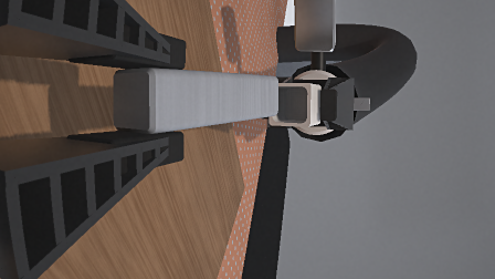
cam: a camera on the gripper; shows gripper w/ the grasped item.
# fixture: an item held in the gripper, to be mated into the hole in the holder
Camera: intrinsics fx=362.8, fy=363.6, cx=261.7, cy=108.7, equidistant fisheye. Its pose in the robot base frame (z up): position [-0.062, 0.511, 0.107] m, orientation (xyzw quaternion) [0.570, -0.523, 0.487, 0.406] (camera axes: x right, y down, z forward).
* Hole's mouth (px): (289, 104)
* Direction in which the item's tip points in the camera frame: [0.46, -0.05, 0.88]
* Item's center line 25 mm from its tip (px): (231, 96)

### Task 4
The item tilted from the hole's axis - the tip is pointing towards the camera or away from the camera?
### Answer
Towards

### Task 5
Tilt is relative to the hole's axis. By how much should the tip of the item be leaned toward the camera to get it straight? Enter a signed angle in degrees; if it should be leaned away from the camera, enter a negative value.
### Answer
-5°
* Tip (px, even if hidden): (261, 95)

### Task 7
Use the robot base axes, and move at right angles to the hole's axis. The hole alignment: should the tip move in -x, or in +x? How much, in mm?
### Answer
4 mm -x

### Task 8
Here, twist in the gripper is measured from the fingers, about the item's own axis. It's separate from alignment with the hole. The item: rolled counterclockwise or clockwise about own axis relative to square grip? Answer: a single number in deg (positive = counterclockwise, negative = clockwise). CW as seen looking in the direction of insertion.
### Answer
0
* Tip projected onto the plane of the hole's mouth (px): (283, 96)

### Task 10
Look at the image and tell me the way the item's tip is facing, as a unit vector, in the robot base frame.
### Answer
[0.15, -0.95, 0.28]

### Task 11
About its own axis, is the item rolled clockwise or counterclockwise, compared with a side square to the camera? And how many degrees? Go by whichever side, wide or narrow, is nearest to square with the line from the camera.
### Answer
2° clockwise

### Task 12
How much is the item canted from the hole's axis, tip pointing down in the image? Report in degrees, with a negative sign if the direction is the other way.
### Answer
-1

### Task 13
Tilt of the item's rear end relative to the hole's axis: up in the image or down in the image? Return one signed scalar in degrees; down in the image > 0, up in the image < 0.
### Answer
1
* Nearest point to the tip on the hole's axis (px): (268, 105)
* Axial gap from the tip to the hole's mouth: 30 mm

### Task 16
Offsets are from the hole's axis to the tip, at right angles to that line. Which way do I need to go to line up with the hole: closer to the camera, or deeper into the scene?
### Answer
Closer to the camera.

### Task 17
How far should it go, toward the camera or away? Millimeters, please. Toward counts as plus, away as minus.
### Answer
+3 mm
